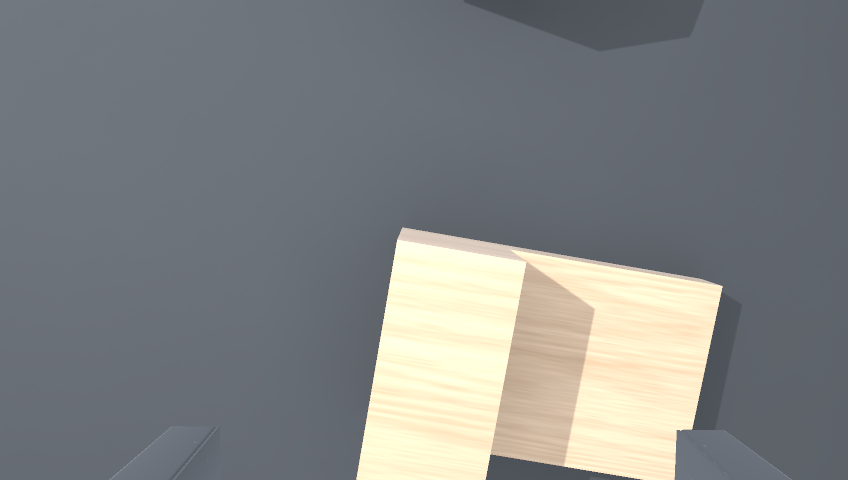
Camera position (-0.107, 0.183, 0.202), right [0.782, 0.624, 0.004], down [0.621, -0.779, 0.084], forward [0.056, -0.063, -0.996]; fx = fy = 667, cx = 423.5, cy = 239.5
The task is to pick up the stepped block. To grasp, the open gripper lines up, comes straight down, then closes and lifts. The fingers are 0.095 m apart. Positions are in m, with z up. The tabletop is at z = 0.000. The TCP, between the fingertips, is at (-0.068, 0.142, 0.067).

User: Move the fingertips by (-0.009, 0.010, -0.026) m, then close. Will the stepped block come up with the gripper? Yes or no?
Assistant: Yes

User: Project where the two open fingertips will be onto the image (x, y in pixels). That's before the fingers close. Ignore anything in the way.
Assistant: (249, 355) and (635, 358)

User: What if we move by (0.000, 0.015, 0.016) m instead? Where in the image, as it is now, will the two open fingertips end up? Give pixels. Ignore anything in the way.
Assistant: (245, 422) and (762, 426)

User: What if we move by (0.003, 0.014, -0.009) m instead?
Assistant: (281, 394) and (711, 397)

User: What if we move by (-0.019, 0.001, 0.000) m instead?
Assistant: (150, 394) and (609, 397)
